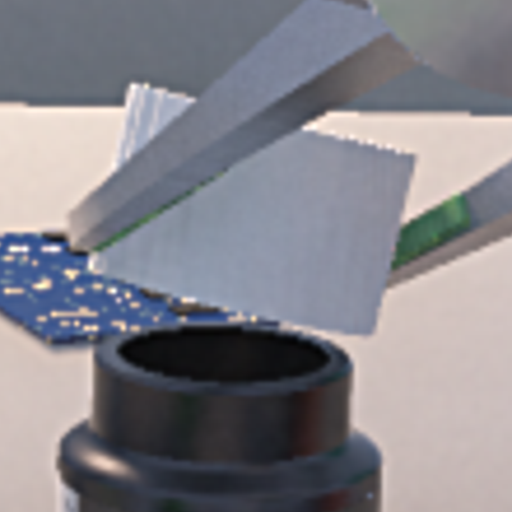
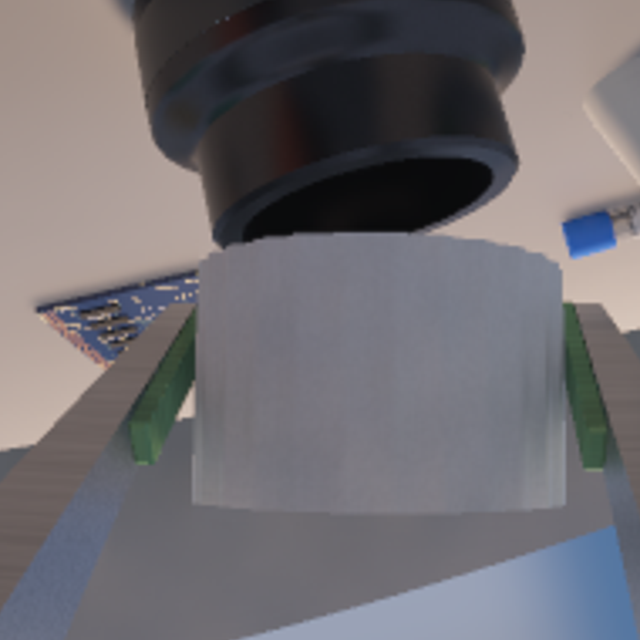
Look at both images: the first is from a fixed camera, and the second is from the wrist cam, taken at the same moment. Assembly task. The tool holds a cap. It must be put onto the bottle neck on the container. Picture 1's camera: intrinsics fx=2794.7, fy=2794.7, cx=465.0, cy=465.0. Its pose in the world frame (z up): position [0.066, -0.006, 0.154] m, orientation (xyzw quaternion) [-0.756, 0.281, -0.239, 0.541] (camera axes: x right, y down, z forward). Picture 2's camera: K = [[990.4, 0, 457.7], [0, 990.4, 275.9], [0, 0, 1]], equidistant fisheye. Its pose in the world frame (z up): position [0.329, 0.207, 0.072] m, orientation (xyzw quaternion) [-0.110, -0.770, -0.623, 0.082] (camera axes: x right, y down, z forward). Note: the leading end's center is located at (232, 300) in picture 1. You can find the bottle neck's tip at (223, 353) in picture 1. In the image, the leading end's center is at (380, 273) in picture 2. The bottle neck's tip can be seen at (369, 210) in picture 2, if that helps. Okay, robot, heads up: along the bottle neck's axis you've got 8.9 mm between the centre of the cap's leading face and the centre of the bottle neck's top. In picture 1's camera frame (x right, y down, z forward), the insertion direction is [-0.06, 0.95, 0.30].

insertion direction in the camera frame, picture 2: [-0.26, -0.94, 0.21]
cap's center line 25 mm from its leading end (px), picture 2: (378, 469)
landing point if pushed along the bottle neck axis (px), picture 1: (230, 354)
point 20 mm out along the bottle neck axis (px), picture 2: (407, 356)

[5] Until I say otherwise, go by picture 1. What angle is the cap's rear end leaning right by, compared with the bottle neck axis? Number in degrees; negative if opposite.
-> +11

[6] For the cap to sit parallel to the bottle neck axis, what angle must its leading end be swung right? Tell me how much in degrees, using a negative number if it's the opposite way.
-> +11

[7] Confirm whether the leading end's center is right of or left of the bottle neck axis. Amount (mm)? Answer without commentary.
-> right, 1.0 mm
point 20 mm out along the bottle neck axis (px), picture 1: (227, 231)
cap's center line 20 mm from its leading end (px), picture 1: (261, 178)

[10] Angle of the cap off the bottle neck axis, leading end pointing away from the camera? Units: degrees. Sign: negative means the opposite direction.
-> -10

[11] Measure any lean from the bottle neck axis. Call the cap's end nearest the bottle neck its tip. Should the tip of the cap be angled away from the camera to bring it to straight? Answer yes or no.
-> yes
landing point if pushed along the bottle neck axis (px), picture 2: (364, 209)
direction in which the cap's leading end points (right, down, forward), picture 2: [0.00, -0.98, 0.19]

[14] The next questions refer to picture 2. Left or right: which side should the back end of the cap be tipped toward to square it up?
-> Right

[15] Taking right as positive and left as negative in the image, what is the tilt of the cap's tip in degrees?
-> 15°
